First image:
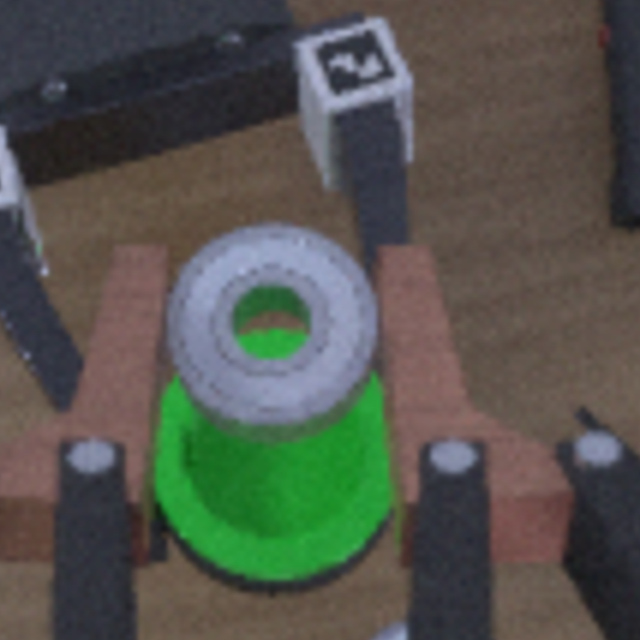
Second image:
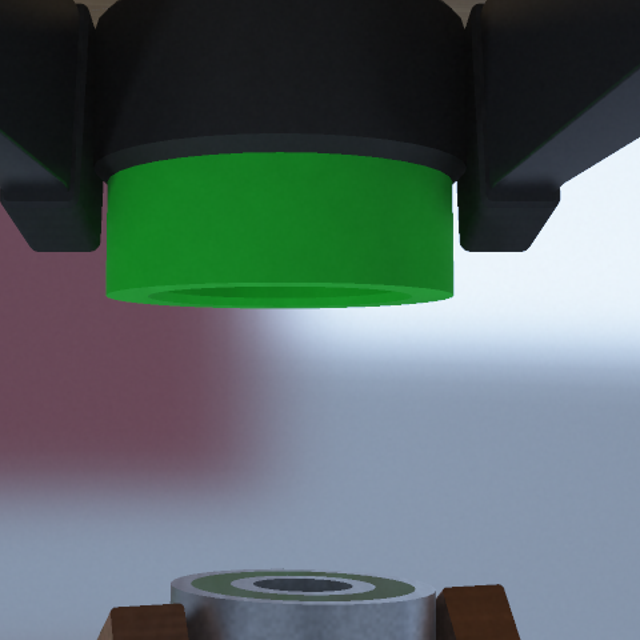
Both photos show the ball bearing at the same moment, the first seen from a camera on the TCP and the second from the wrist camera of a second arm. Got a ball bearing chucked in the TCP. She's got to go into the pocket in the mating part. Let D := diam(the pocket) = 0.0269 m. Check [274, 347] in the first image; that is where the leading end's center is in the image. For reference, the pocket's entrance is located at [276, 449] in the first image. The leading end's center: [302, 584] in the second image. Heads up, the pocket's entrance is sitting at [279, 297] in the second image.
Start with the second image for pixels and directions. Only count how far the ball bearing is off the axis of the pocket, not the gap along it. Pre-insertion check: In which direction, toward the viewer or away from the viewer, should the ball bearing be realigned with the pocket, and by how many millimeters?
Away from the viewer, 8 mm
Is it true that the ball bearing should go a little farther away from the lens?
Yes
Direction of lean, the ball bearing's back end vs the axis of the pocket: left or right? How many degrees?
1.3° left
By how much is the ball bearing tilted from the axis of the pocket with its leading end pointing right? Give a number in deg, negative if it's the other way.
+1.3
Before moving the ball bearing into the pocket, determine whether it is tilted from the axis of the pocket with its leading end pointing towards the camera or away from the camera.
away
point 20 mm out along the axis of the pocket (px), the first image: [276, 423]
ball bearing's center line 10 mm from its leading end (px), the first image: [271, 324]
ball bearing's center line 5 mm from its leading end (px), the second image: [301, 636]
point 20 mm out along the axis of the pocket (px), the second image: [279, 482]
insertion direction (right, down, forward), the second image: [0.00, -1.00, 0.09]
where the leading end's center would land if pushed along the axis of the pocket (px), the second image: [302, 291]
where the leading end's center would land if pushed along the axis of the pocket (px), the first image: [273, 395]
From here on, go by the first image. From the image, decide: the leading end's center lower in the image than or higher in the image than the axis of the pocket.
higher
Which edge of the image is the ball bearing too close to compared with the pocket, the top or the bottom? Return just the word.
top
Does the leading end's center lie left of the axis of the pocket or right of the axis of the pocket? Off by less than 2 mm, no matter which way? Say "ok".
ok
